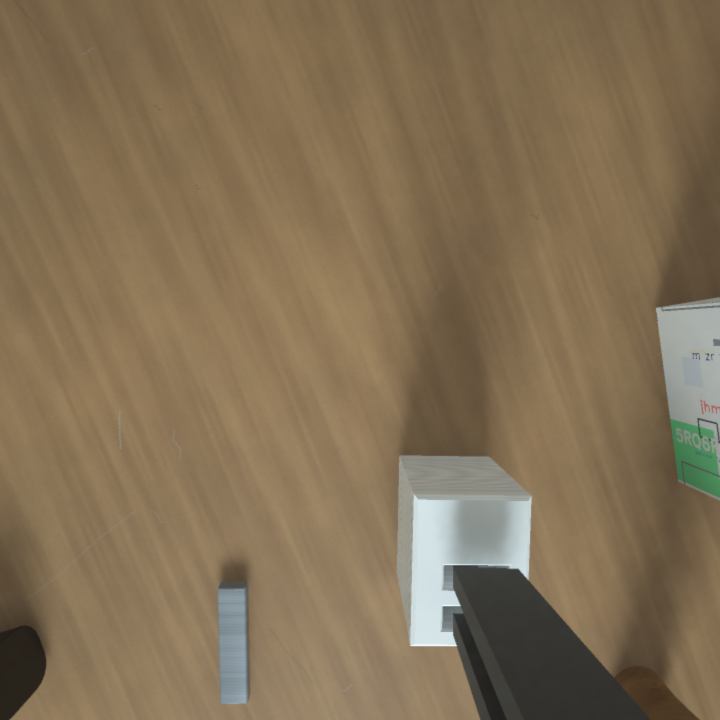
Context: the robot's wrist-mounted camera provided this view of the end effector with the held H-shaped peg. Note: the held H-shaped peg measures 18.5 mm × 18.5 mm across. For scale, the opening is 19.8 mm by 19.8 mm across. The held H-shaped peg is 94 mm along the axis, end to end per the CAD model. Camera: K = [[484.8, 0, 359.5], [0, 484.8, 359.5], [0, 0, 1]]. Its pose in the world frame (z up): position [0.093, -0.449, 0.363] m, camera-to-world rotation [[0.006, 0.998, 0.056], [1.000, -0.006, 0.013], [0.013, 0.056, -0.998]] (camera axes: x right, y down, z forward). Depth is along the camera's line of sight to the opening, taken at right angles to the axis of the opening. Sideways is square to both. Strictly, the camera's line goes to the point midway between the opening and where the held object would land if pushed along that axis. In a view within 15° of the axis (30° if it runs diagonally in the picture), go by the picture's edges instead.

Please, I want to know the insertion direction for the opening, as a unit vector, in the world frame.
[0.00, 0.00, -1.00]

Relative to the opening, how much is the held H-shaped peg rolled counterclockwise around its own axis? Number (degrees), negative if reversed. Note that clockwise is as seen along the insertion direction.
0

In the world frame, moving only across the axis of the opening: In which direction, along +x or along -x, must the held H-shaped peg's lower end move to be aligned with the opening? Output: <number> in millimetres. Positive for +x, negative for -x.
3.5

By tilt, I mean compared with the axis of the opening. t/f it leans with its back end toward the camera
true

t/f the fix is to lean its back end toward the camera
false

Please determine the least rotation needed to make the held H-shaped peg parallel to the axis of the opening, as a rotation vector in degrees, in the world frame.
[-3, 9, 0]

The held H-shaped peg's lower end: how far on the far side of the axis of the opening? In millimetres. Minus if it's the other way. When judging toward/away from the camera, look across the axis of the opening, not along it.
-2.9

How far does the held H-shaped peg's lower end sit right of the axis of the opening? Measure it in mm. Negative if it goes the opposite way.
2.1

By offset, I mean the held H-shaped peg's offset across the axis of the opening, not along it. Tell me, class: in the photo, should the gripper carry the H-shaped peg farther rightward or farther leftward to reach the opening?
It should carry it farther leftward.
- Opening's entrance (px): x=476, y=598
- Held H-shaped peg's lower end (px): x=484, y=600
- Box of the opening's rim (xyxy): [442, 565, 509, 630]
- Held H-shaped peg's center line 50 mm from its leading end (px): x=543, y=705
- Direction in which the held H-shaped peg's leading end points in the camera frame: [0.04, 0.11, 0.99]
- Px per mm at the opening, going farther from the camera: 3.2

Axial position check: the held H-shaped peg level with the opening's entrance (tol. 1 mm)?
No
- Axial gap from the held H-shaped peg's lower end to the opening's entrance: 7.1 mm
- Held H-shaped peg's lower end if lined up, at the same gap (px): x=482, y=611
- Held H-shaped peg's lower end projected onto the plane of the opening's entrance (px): x=478, y=586
